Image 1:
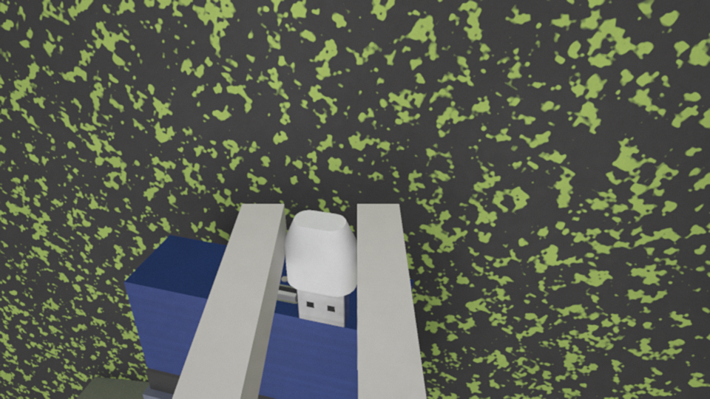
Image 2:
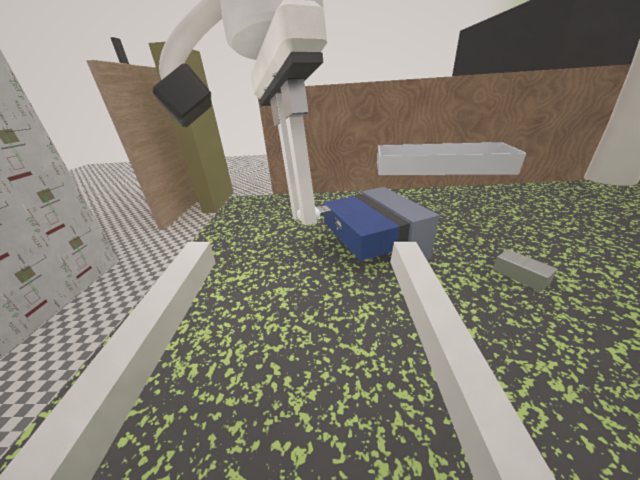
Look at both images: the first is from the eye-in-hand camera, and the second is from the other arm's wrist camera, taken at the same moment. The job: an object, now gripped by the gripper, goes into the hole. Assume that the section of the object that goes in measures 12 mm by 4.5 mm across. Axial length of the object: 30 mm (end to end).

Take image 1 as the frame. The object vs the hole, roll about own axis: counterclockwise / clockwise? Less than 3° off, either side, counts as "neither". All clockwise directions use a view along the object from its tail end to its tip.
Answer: neither
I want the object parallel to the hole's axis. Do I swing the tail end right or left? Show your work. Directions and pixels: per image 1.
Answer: Tip at [324, 316]
20 mm back along its center line: [321, 254]
If it were straight, that would be at [324, 253]
The difference has a component of 3.5 px left
At about 4.35 px/mm, that's 3.5 / 4.35 = 0.8 mm
Its tail end leans asin(0.8 / 20) = 2° that way, so its tip points right
Final answer: Right
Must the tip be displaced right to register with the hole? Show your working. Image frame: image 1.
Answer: Tip at [324, 316], hole at [278, 292]
Gap along the axis ≈ 2.4 mm
Pushed straight in, it lands at [324, 323]
Its miss has a component of 45.2 px right
Scale that way ≈ 3.81 px/mm
Offset = 45.2 / 3.81 = 11.9 mm
Final answer: No
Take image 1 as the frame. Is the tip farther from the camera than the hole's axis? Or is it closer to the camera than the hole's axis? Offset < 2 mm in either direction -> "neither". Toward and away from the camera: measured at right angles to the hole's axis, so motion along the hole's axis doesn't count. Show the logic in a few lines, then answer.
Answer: Image 1: tip at [324, 316], hole at [278, 292]
Image 2: tip at [328, 209], hole at [337, 223]
Let g be the gap along the axis, d the offset away from image 1's camera, and s the offset to the right in image 1
s ≈ 11.9 mm
In image 1 it looks -7.1 mm out along the axis: 0.74 g + 0.67 d - 0.04 s = -7.1
In image 2 it looks -14.5 mm across the axis (down is positive): 0.99 d - 0.16 s = -14.5
Solving: g = 2.6 mm, d = -12.7 mm
Final answer: Closer
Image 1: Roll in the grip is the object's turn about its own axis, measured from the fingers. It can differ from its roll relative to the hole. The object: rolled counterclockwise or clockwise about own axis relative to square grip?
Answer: Clockwise
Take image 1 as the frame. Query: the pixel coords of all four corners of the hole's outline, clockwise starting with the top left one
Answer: [260, 281], [303, 290], [296, 302], [252, 293]
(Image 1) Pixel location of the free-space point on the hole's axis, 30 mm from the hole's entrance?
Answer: [272, 198]
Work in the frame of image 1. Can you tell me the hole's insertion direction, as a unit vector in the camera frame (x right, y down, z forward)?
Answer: [-0.04, 0.85, 0.52]
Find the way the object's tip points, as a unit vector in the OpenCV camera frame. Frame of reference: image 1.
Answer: [0.00, 0.84, 0.54]
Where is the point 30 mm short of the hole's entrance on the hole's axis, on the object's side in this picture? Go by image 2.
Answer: [307, 230]
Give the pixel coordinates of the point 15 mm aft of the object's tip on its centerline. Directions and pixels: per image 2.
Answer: [313, 212]
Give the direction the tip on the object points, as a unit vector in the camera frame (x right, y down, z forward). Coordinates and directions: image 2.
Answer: [0.92, -0.23, 0.33]
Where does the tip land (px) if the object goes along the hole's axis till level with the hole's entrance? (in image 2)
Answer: [330, 209]
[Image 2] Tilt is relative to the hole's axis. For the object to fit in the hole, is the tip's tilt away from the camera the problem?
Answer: Yes
